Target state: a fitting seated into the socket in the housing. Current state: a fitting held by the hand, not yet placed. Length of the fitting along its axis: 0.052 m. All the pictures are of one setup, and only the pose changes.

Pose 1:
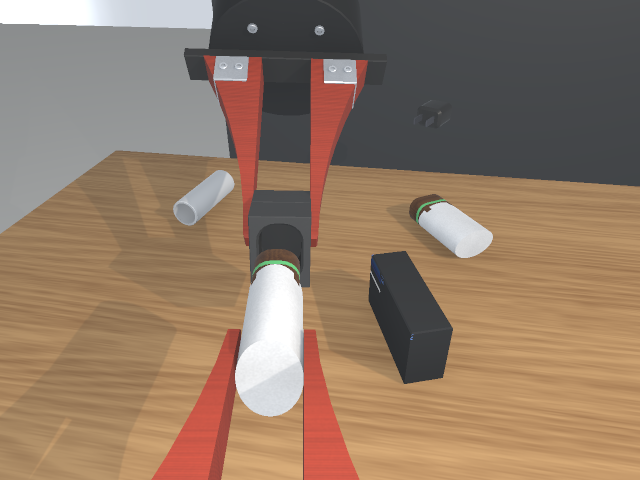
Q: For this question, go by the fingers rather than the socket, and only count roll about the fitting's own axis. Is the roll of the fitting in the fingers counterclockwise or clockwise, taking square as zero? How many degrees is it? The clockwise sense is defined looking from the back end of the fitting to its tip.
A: 0°
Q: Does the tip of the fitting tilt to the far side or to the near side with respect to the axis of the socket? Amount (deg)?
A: 1° to the near side
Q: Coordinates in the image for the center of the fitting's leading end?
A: (277, 277)
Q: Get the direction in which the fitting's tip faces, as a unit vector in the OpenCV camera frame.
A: [-0.04, -0.47, 0.88]

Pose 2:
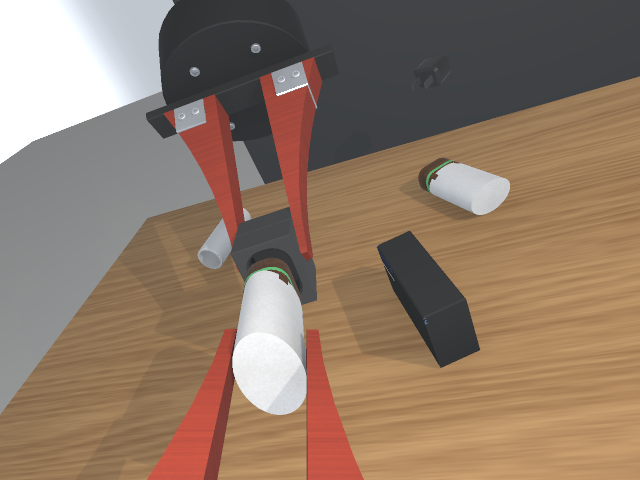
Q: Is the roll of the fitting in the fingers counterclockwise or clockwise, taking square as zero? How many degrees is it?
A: 21° counterclockwise
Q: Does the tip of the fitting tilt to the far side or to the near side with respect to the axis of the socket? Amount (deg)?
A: 6° to the far side
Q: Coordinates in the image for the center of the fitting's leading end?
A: (274, 287)
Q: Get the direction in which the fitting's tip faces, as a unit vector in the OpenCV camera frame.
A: [-0.07, -0.36, 0.93]

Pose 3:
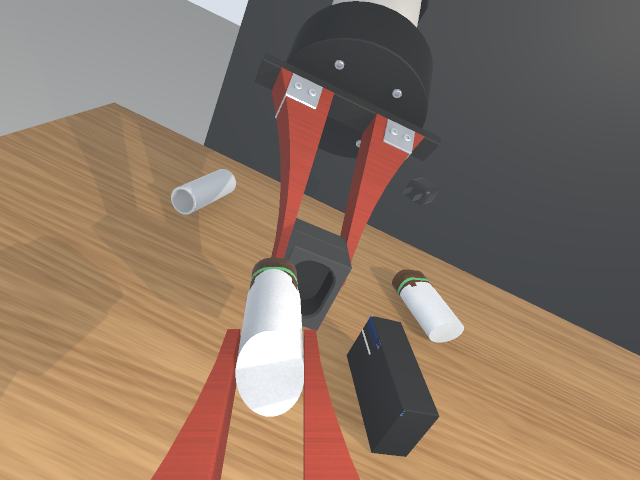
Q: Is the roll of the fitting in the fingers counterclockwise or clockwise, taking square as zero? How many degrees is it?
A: 0°
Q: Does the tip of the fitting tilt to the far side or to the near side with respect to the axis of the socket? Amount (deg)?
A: 4° to the far side
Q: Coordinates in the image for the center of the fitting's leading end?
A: (274, 286)
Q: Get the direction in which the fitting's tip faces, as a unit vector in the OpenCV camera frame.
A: [-0.07, -0.37, 0.93]

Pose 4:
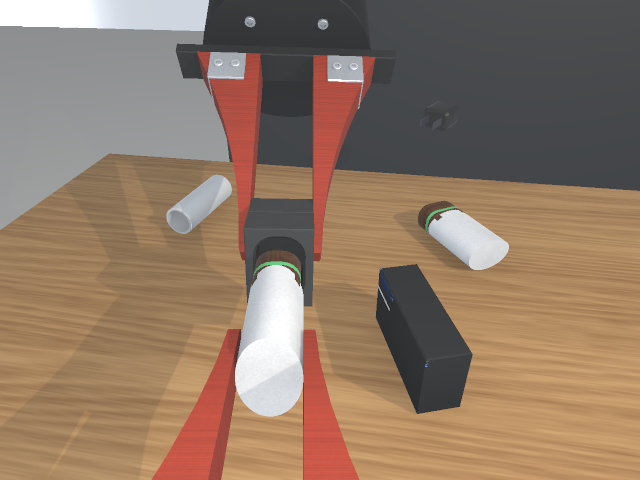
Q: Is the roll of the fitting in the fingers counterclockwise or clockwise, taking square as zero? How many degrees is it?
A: 0°
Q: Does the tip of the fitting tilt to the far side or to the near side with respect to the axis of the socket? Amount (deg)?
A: 0°
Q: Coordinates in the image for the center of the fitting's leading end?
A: (278, 278)
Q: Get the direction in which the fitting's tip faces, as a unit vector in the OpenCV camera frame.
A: [-0.03, -0.45, 0.89]

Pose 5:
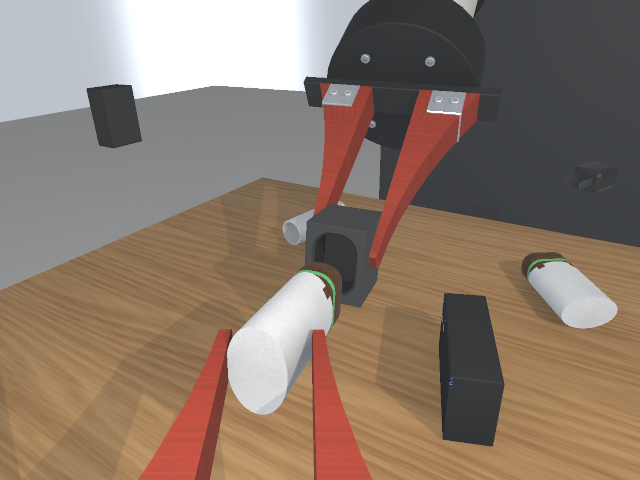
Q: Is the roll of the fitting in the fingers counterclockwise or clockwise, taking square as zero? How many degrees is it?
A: 1° clockwise
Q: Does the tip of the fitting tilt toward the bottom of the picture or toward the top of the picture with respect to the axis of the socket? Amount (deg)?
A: 0°
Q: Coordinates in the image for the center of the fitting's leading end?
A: (320, 292)
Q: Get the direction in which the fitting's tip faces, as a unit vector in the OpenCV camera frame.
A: [0.34, -0.32, 0.88]

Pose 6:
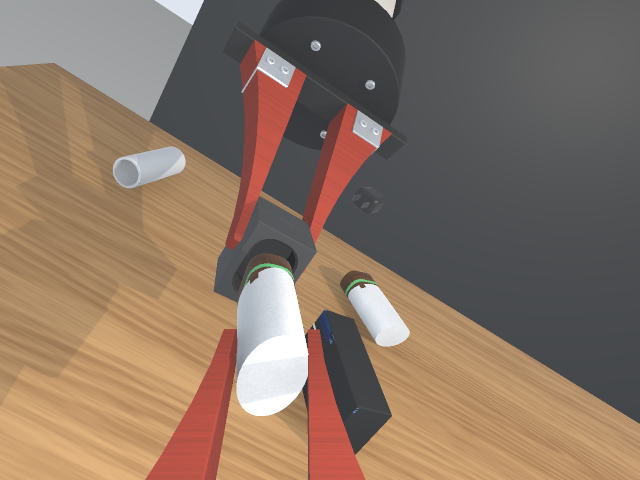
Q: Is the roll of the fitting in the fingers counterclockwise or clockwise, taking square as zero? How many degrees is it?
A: 20° clockwise
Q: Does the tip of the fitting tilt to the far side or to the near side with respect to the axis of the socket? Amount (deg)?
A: 1° to the near side
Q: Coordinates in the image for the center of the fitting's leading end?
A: (264, 282)
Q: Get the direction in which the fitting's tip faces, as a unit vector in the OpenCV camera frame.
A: [-0.15, -0.42, 0.90]

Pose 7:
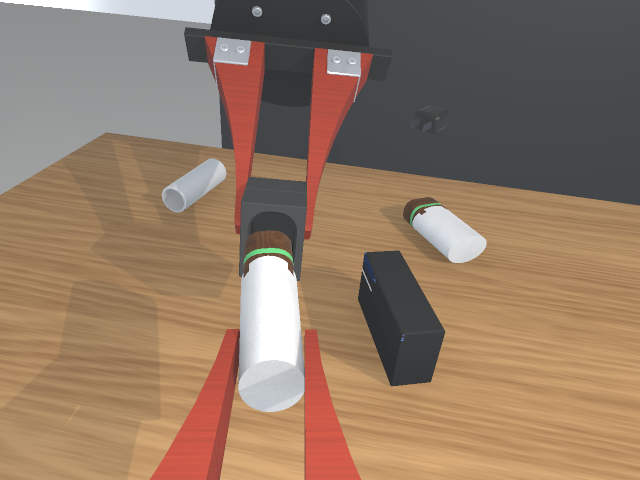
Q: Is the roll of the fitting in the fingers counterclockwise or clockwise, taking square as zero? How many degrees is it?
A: 1° clockwise
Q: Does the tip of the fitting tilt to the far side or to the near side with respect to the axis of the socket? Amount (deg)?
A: 16° to the near side
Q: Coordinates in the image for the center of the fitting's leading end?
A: (268, 255)
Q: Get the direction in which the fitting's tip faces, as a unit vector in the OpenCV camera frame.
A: [-0.10, -0.69, 0.72]

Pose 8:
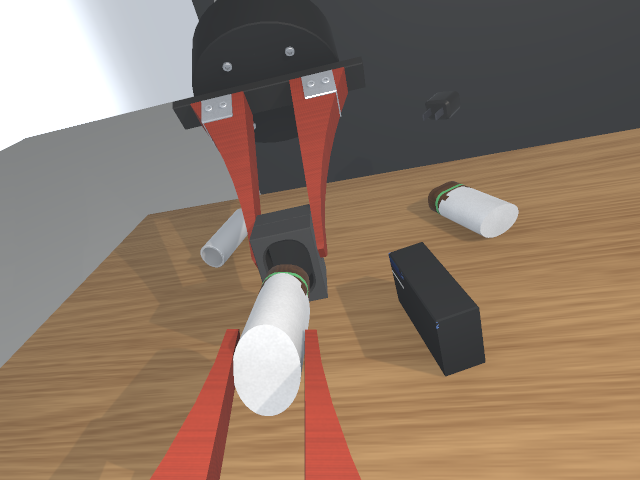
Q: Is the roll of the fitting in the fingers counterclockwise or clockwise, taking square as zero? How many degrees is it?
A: 0°
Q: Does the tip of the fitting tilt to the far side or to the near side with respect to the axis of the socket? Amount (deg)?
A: 6° to the far side
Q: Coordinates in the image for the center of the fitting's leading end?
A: (287, 294)
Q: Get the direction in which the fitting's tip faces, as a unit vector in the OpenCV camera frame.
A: [0.04, -0.29, 0.96]
